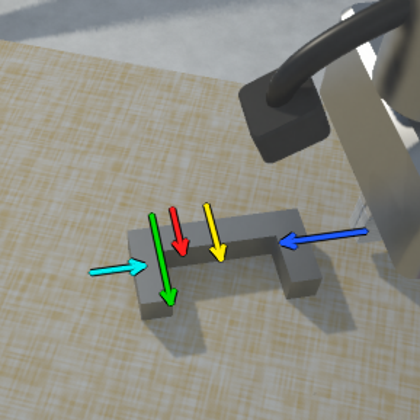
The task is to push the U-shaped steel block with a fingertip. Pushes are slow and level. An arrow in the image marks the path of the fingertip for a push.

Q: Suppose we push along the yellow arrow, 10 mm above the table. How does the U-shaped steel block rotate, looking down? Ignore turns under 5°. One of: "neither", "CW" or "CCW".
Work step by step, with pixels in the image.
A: The push goes from [206, 205] to [220, 258].
In the image, it goes mostly down.
The center of mass is at [219, 254].
The push's line passes through the center of mass.
Pushing down, through the center of mass, slides it with almost no turn.
Answer: neither
